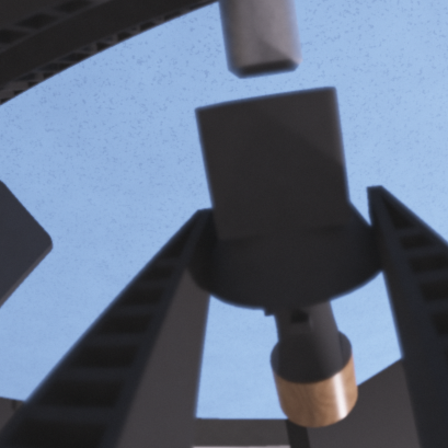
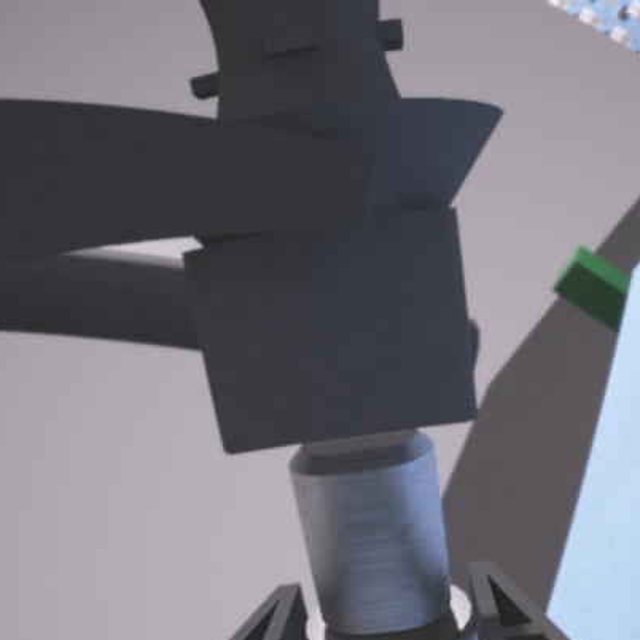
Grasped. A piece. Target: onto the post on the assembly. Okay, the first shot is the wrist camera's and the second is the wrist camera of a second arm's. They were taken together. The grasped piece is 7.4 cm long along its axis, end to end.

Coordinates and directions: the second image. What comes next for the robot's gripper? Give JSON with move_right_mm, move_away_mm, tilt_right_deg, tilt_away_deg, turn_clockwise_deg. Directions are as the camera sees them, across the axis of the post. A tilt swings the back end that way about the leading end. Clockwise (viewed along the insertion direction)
{"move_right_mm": 0.0, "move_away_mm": 0.0, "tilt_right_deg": 0, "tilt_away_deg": 0, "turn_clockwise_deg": 0}

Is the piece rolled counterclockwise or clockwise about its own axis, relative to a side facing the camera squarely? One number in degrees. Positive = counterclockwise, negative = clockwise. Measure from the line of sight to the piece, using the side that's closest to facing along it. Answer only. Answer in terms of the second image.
-5.5
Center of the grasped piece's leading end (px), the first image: [270, 94]
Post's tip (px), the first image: [267, 74]
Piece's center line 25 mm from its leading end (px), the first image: [288, 211]
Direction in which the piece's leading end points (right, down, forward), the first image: [-0.13, -0.96, -0.25]
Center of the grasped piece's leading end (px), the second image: [353, 408]
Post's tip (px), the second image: [358, 438]
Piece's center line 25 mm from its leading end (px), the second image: [324, 221]
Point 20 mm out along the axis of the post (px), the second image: [335, 292]
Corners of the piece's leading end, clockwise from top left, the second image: [260, 401], [459, 373], [480, 421], [221, 457]
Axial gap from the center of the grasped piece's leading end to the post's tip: 4.2 mm
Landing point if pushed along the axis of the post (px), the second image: [358, 438]
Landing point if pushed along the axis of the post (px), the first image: [267, 74]

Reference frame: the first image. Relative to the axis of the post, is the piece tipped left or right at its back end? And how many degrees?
0.0°
